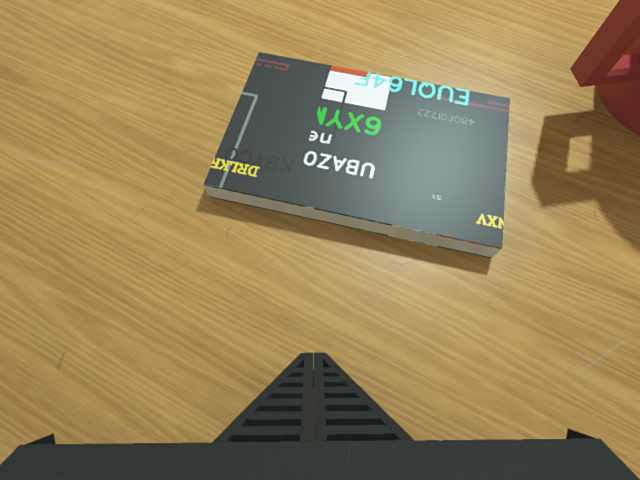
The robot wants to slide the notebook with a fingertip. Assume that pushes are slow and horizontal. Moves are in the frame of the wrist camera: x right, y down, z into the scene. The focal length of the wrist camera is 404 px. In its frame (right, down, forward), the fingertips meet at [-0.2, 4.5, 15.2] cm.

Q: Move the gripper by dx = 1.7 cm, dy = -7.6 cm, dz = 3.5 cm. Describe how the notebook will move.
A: It slides along with almost no turn.
